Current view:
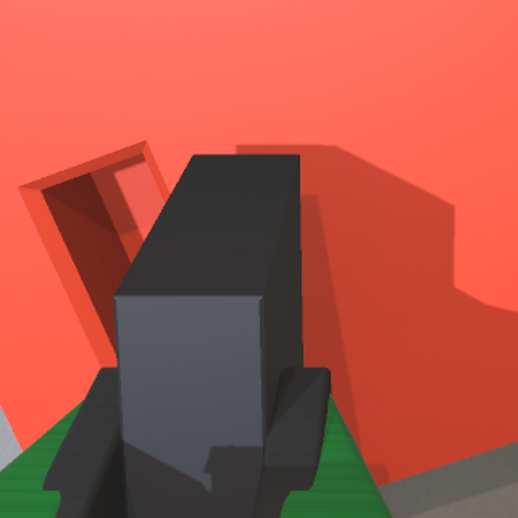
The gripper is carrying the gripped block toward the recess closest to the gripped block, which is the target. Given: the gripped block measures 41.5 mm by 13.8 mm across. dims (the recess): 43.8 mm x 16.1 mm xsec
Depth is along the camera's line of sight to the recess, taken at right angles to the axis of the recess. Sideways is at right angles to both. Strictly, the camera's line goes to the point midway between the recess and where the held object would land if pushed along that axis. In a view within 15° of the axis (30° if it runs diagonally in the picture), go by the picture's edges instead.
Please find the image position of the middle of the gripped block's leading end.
[250, 302]
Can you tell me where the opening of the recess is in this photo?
[148, 311]
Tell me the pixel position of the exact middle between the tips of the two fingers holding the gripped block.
[217, 430]
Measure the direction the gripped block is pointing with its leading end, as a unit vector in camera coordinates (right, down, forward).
[0.00, -0.20, 0.98]
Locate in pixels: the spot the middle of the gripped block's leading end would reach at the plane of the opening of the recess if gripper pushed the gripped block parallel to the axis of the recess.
[262, 269]
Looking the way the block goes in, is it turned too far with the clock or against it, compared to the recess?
With it
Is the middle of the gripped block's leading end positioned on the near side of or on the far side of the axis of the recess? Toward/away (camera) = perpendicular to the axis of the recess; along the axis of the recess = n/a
near side
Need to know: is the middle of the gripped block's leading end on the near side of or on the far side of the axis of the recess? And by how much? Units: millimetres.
13 mm to the near side
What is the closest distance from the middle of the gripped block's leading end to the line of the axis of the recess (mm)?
18
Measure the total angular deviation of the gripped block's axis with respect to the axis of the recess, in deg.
2
